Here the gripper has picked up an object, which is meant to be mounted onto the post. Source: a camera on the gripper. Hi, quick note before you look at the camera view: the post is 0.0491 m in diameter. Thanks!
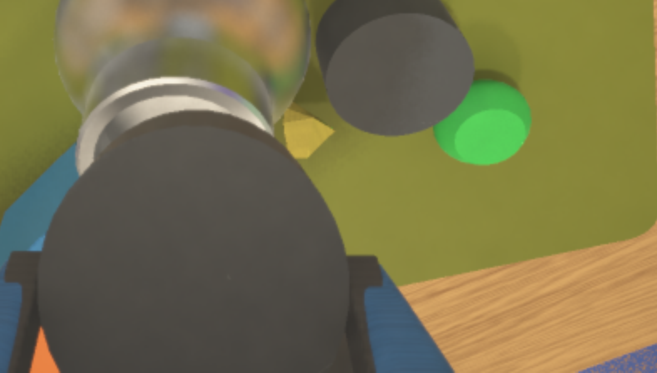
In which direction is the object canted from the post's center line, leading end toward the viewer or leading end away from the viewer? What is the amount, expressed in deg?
away, 31°

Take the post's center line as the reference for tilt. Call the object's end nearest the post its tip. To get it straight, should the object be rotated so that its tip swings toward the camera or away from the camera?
Toward the camera

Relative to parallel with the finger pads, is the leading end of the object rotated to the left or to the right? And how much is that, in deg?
right, 1°

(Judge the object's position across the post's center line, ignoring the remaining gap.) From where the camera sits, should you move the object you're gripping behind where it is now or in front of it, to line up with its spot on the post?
In front

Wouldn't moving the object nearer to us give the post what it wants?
Yes

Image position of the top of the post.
[176, 164]

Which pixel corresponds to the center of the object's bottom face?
[195, 239]

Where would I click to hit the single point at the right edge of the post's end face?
[273, 166]

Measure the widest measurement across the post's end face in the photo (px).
195 px

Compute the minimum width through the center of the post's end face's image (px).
151 px

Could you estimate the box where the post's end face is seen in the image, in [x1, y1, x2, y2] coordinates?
[79, 83, 273, 235]

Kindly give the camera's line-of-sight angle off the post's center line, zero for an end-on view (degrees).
42°

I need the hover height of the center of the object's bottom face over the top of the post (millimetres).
22 mm

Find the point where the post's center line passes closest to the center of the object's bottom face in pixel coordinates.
[173, 234]

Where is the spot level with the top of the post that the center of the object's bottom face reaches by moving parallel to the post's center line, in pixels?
[196, 168]

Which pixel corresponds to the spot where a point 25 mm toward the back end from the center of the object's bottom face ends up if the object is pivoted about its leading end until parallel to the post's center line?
[194, 346]
